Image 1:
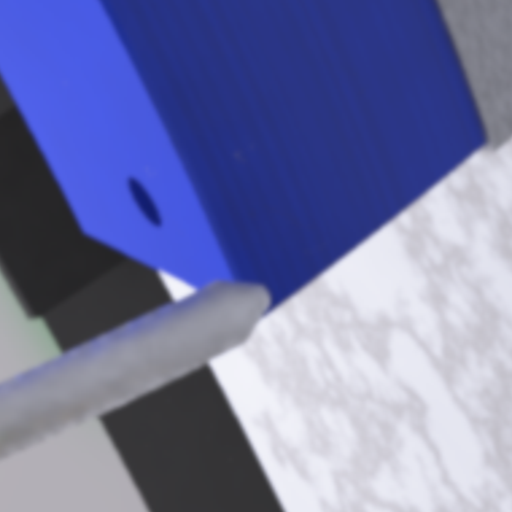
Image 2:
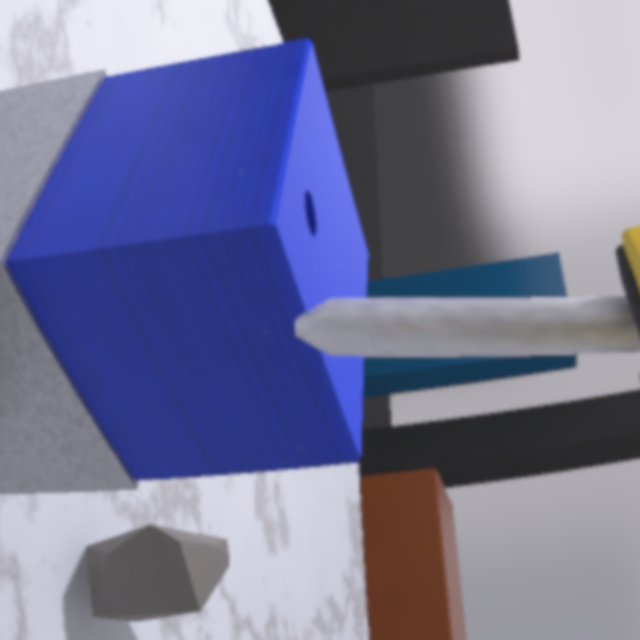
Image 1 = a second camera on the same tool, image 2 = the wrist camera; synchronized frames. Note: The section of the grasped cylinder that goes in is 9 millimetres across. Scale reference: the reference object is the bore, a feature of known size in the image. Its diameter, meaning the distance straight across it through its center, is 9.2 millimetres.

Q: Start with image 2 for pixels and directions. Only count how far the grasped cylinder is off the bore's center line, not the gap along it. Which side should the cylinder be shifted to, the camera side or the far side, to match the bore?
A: The far side, 32.7 mm.
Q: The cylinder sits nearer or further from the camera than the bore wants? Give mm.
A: Nearer, 32.7 mm.
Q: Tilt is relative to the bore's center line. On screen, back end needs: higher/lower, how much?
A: Higher, 8°
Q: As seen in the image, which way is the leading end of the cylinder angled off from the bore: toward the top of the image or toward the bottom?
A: top
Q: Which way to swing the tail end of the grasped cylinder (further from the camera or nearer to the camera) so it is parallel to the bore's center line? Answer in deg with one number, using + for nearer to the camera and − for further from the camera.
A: 5
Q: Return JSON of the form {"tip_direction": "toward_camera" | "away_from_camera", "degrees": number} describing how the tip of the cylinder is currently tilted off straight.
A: {"tip_direction": "toward_camera", "degrees": 5}
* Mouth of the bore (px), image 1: (144,202)
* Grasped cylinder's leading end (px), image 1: (263,295)
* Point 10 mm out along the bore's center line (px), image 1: (94,235)
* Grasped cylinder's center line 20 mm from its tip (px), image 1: (138,357)
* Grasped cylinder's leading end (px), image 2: (296,326)
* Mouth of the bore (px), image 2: (310,213)
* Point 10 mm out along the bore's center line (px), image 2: (361,205)
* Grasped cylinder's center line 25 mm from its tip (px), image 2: (458,327)
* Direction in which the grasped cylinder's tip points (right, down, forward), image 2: [-1.00, 0.00, -0.05]
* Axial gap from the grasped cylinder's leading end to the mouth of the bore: 2.2 mm
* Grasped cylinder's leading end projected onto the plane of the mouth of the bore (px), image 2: (283,328)
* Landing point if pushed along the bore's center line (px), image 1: (276,286)
